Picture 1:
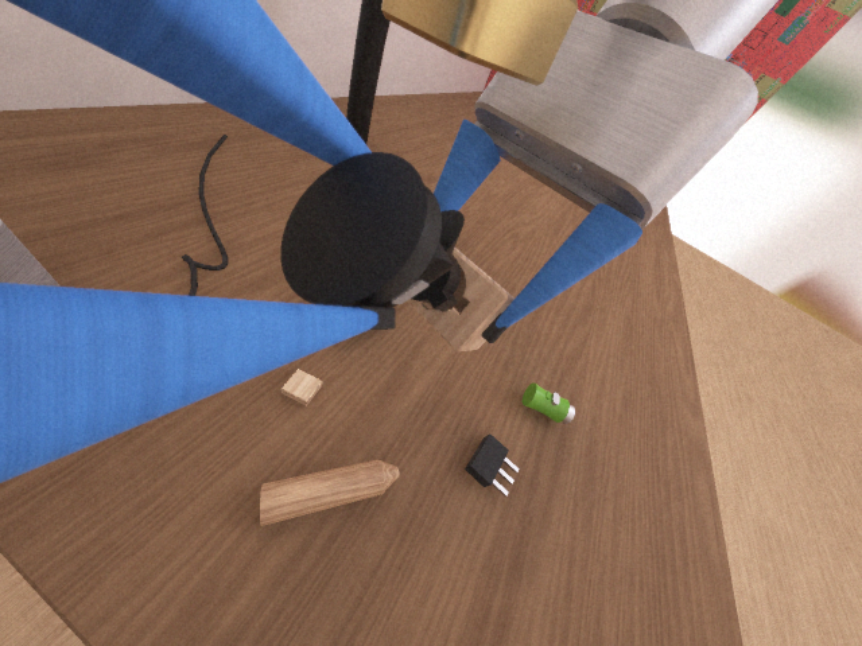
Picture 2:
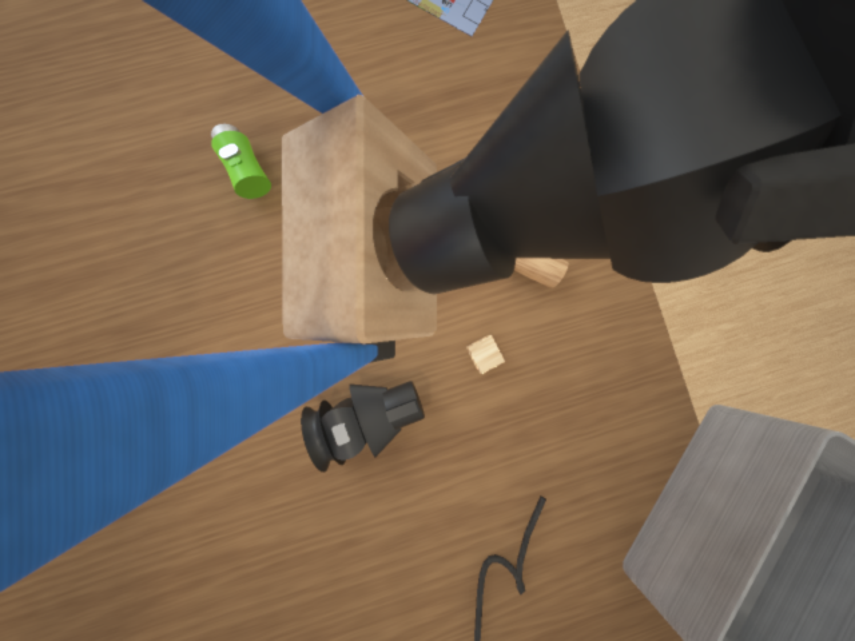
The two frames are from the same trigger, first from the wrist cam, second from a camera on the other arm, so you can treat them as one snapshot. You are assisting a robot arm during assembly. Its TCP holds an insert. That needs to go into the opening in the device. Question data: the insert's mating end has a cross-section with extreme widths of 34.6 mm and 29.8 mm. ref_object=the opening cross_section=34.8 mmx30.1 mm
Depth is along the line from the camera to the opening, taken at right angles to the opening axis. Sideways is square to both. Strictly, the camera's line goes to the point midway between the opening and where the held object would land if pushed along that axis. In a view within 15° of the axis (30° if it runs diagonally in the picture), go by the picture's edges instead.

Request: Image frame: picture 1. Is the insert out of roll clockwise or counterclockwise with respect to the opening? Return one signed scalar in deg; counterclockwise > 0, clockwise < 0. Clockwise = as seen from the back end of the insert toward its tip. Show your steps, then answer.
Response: Across its tip, its midline runs from (413, 289) to (456, 261)
Matched to the opening, that would run from (418, 295) to (451, 255)
So it's rolled about 17° clockwise
Final answer: -17
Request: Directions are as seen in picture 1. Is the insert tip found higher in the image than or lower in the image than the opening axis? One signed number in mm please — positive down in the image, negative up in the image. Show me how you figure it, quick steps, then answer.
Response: Tip at (434, 276), opening at (439, 285)
Gap along the axis ≈ 7.5 mm
Pushed straight in, it lands at (440, 278)
Its miss has a component of 6.2 px up in the image
Scale that way ≈ 1.79 px/mm
Offset = 6.2 / 1.79 = 3.5 mm
Final answer: -3.5
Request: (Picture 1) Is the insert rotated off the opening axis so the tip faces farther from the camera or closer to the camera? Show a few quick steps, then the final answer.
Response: If it were straight, the insert would be seen about 28° from end-on
It's seen about 20° from end-on
Its back end leans 28 - 20 = 8° closer to the camera, so its tip points farther from the camera
Final answer: Farther
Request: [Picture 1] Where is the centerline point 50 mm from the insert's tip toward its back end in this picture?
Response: (394, 255)
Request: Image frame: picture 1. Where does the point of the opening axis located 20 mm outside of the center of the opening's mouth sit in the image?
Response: (423, 278)
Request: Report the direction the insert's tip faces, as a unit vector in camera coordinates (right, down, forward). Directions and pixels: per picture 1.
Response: [0.31, 0.00, 0.95]
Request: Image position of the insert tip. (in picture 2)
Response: (422, 244)
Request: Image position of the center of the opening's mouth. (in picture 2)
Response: (406, 242)
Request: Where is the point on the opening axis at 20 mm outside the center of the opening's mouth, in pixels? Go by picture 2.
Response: (466, 232)
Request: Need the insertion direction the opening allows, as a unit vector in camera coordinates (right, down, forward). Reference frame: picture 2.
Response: [-0.86, -0.01, 0.51]
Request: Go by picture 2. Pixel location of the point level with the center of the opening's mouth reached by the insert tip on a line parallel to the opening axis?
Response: (401, 247)
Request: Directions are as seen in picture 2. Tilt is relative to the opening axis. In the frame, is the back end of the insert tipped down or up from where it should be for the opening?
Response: up
